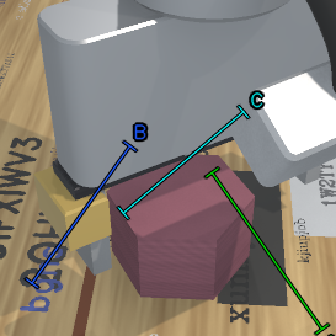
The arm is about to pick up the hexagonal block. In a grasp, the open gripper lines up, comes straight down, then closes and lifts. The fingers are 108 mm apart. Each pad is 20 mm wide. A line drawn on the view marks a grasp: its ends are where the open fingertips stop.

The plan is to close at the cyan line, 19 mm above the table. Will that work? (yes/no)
no
